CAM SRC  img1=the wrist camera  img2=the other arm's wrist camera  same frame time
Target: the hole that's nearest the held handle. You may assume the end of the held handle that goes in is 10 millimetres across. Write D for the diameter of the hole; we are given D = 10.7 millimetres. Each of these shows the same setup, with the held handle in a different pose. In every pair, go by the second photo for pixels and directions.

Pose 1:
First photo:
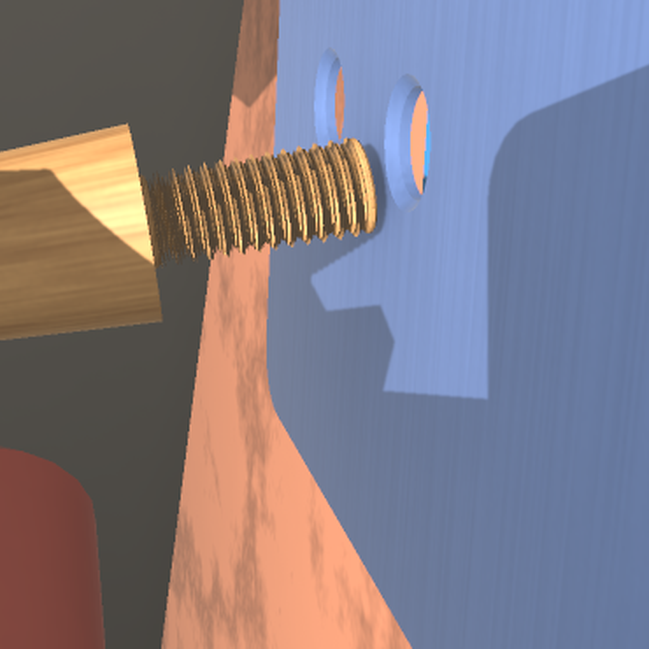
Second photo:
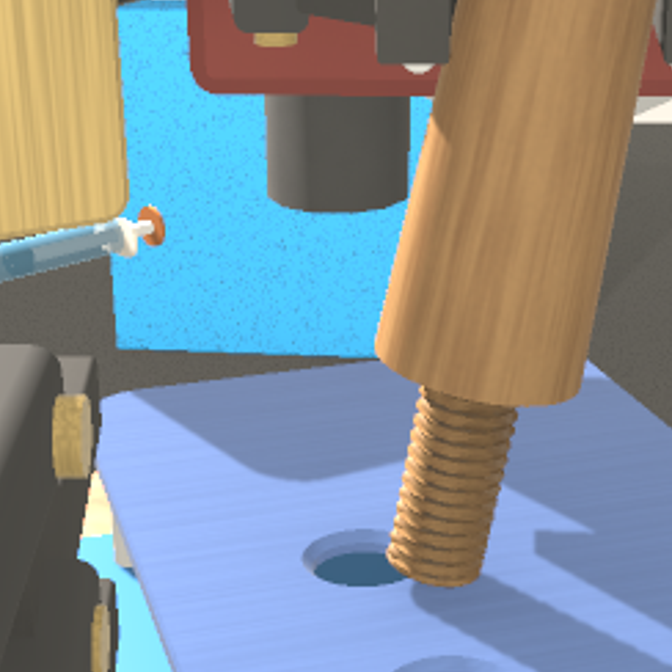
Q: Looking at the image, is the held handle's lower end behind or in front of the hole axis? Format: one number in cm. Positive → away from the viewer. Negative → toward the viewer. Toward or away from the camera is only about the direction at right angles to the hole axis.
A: -0.48
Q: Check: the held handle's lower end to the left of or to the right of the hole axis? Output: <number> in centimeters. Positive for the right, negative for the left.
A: 0.71
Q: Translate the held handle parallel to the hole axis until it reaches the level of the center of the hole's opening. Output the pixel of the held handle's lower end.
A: (433, 579)

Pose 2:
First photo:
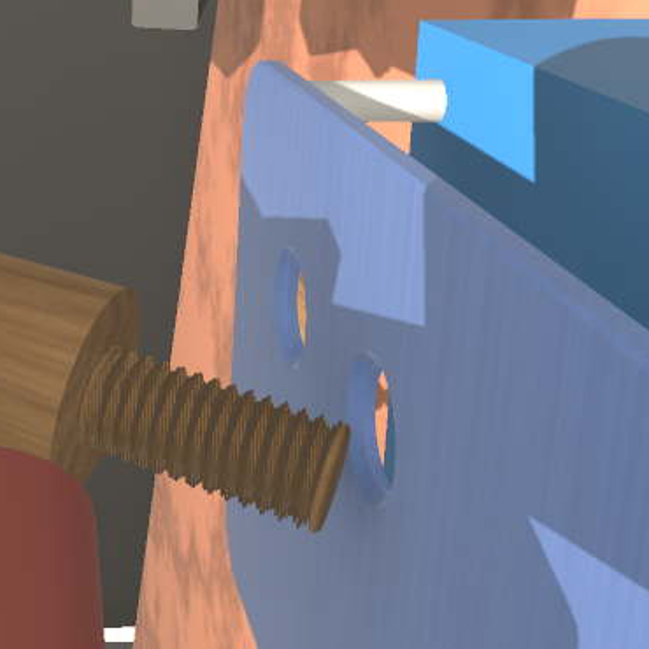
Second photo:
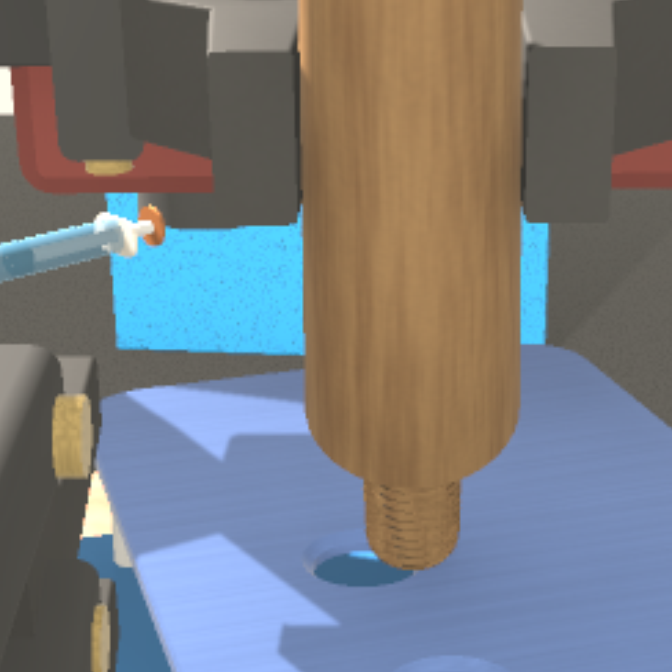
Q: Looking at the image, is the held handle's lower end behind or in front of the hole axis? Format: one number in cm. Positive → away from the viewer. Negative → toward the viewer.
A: 0.08
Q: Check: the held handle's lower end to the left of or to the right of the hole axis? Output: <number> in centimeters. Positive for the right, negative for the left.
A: 0.51
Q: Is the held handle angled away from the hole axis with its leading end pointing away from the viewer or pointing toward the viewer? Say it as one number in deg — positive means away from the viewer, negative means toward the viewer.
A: 29
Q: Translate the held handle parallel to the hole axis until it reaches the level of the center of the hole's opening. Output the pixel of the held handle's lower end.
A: (412, 553)

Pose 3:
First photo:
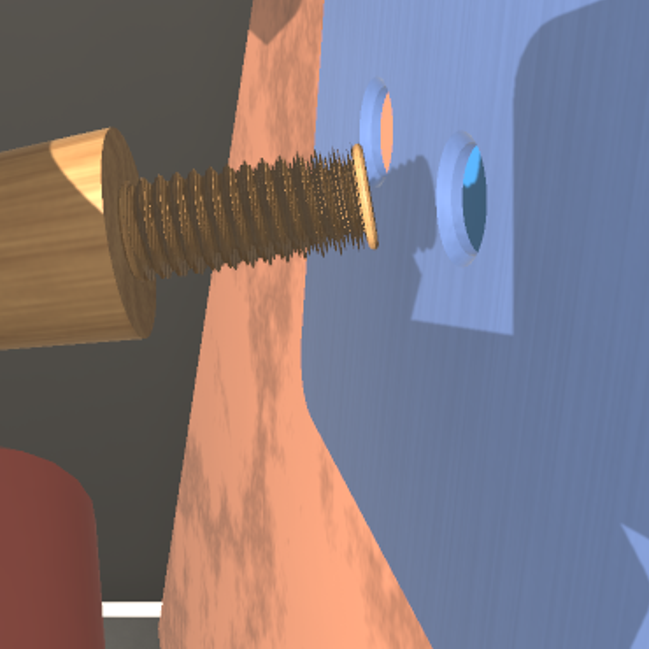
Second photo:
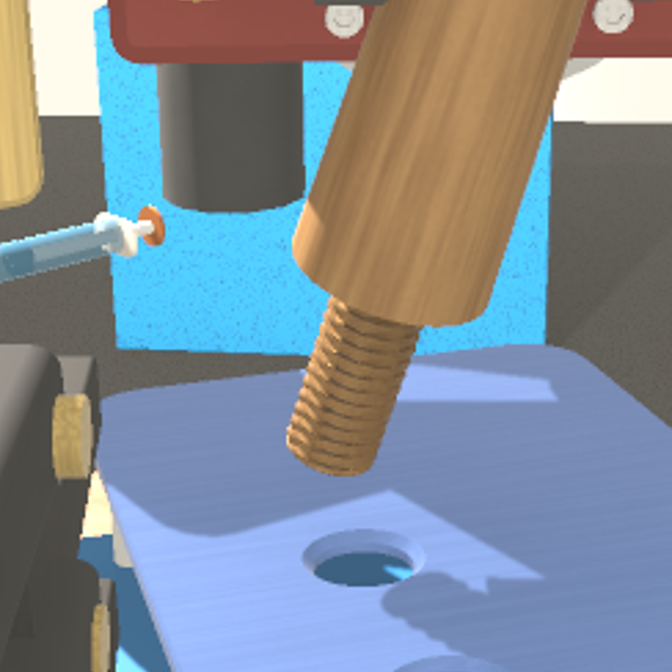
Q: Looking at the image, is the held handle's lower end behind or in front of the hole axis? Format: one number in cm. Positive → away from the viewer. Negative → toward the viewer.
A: 0.47
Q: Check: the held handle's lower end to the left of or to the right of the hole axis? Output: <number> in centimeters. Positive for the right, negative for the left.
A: -0.34
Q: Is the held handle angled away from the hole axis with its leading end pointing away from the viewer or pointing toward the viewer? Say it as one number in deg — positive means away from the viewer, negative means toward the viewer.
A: 10
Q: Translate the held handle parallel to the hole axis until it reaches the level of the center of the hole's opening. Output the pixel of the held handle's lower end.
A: (331, 536)

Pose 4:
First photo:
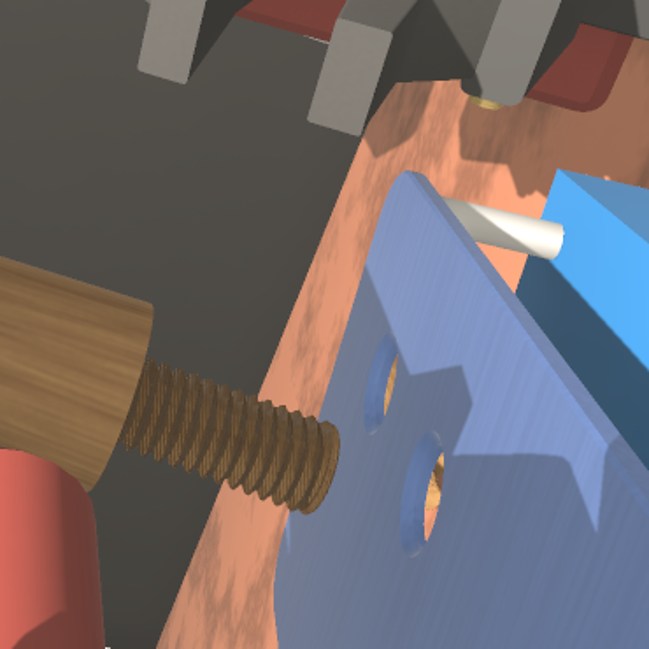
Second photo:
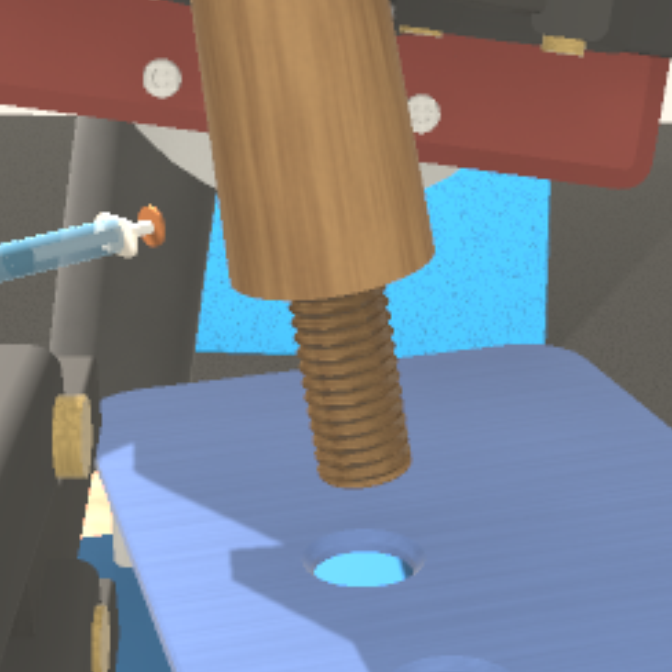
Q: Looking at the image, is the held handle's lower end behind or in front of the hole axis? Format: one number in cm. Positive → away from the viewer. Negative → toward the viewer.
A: 0.00
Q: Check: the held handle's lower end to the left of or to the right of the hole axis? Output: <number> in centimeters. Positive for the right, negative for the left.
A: 0.03
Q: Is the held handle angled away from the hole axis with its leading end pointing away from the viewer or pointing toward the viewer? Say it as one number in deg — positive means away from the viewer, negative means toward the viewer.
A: 0
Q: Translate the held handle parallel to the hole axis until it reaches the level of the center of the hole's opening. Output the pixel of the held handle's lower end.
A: (366, 557)

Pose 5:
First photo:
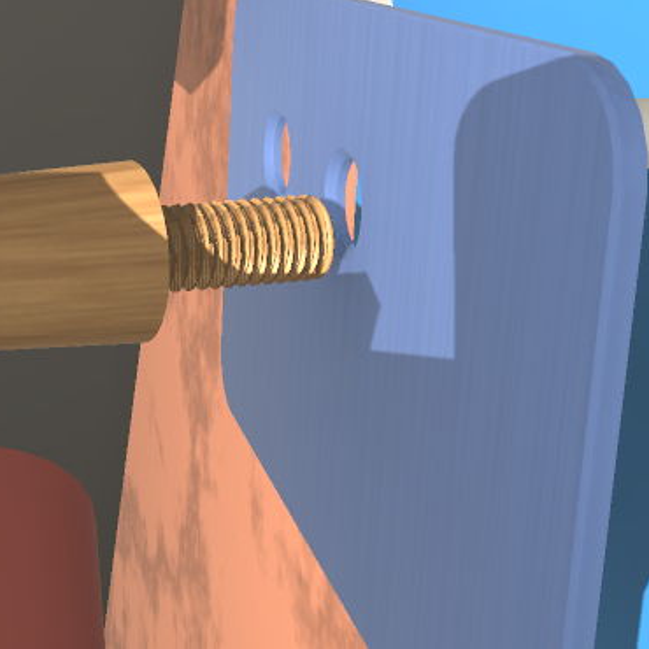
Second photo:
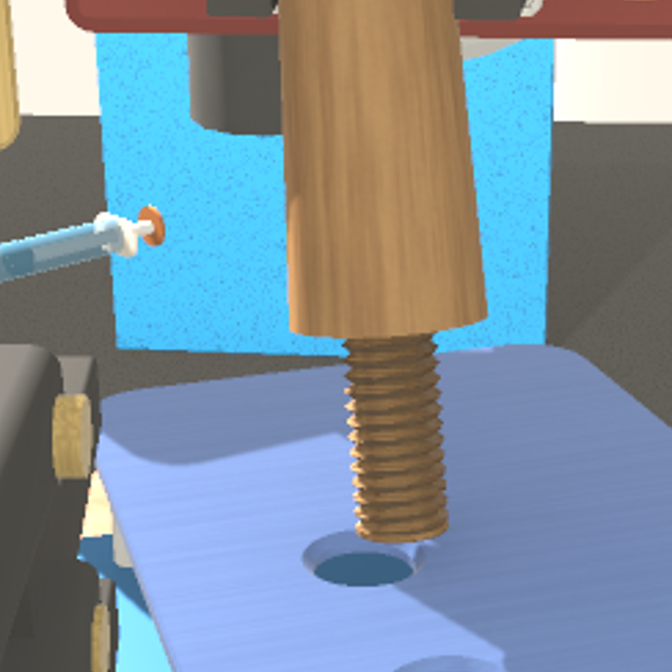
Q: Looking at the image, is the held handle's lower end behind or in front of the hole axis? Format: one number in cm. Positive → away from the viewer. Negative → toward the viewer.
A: 0.05
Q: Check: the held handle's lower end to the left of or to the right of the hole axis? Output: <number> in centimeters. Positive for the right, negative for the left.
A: 0.41
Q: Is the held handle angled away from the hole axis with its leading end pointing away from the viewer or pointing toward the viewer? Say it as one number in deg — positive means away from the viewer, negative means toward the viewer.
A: -11
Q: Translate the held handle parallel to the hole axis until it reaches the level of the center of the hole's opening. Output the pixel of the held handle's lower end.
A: (402, 554)
